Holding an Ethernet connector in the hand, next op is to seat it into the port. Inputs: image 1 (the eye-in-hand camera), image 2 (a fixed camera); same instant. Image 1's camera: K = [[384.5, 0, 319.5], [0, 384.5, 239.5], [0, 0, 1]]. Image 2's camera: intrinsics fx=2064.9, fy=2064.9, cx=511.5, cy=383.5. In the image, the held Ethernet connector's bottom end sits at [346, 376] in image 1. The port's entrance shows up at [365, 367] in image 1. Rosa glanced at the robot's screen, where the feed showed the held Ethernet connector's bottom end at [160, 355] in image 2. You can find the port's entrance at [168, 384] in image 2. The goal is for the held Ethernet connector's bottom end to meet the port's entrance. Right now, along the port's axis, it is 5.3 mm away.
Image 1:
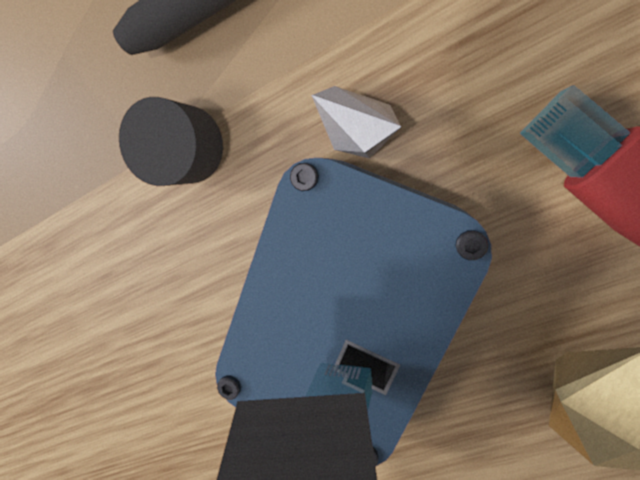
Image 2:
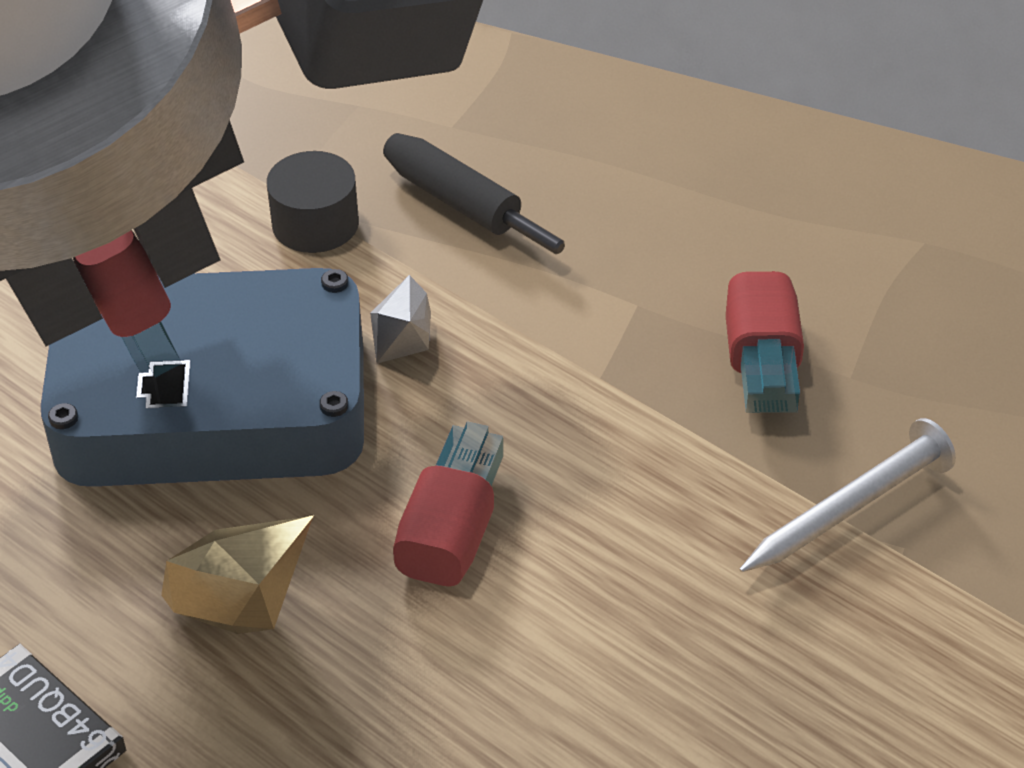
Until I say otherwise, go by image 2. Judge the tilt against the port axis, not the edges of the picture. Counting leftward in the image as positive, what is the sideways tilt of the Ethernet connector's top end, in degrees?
12°
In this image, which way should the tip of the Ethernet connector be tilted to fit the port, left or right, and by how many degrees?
Left, 12 degrees
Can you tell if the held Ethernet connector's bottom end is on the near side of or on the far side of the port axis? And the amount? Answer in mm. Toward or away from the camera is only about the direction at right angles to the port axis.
3.8 mm to the far side
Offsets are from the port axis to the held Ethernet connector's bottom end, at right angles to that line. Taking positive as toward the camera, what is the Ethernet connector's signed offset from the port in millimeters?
-3.8 mm
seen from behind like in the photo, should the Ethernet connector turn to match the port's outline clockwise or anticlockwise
clockwise
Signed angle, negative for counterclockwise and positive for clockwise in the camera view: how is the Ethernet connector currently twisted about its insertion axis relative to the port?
-25°
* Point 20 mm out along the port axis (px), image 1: [353, 420]
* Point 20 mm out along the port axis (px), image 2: [155, 319]
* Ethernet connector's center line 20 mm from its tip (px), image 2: [127, 292]
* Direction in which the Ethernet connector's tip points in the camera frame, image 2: [0.22, 0.67, 0.71]
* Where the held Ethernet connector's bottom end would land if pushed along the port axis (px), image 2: [163, 372]
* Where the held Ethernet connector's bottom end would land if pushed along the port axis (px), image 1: [350, 365]
